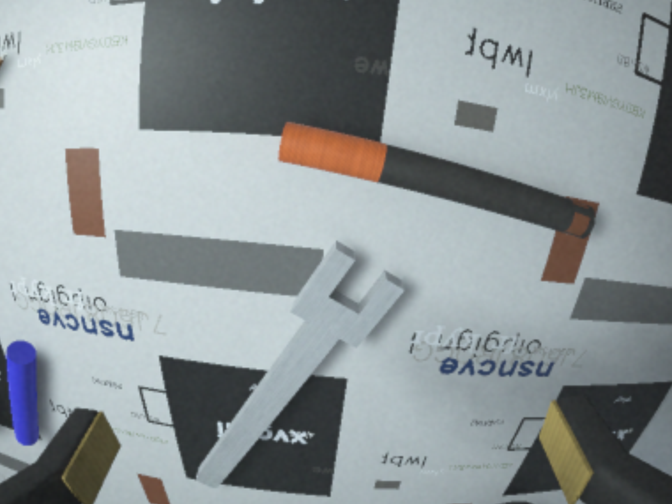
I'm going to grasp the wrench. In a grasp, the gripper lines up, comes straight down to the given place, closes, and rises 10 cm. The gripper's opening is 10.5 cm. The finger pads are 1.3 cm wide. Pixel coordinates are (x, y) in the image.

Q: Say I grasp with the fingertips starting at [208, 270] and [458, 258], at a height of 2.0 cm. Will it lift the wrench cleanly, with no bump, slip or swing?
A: No
